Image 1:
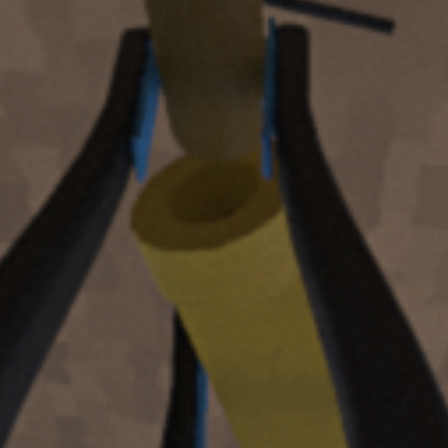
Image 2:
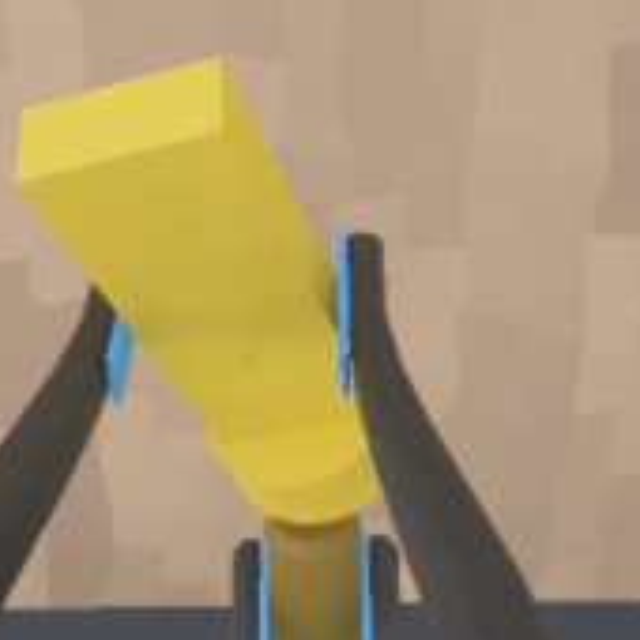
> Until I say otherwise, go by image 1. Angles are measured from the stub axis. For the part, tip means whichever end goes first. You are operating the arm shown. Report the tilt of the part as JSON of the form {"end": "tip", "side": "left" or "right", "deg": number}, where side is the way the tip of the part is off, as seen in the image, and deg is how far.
{"end": "tip", "side": "left", "deg": 11}

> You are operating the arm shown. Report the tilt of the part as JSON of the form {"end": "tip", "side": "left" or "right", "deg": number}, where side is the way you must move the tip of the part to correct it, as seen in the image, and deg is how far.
{"end": "tip", "side": "right", "deg": 11}

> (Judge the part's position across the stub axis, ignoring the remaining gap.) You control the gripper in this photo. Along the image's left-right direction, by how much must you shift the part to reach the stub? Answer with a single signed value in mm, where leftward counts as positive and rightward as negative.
-2.4 mm

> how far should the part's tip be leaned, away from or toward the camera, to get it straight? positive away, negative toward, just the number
-26°

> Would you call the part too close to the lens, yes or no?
Yes
